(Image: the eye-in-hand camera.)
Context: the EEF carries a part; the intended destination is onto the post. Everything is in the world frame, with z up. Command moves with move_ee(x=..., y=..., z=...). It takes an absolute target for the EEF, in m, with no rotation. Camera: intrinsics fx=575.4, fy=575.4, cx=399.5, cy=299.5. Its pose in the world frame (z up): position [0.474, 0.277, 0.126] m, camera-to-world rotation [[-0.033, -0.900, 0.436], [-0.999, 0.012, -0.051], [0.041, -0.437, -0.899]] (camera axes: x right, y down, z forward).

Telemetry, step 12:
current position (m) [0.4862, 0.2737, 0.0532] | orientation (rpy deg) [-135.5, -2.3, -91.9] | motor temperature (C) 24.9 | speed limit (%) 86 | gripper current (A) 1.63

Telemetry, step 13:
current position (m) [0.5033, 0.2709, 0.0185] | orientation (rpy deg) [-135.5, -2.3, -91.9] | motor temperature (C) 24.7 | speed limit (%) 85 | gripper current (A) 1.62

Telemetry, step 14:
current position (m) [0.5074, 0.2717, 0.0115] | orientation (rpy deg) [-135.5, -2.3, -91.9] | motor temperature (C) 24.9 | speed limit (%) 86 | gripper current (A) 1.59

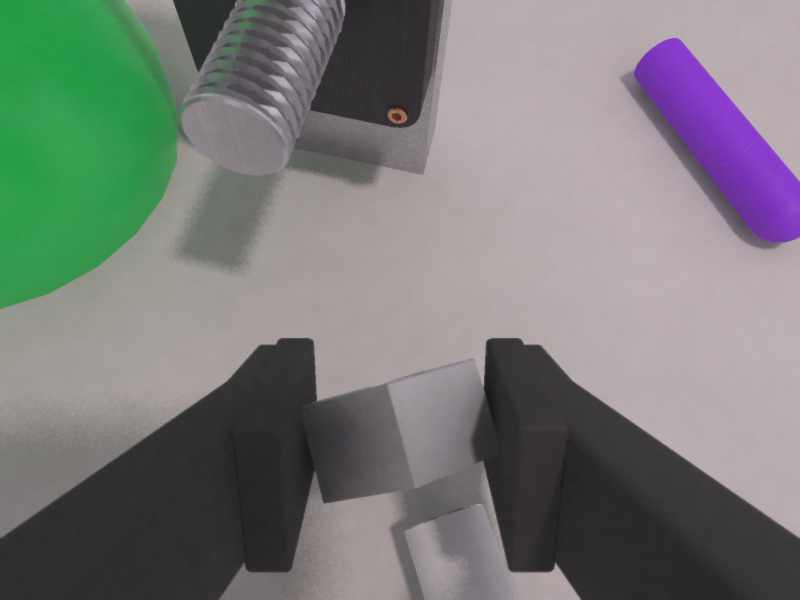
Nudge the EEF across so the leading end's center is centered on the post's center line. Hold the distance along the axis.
move_ee(x=0.5162, y=0.3053, z=0.0388)
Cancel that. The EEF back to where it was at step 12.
move_ee(x=0.4862, y=0.2737, z=0.0532)
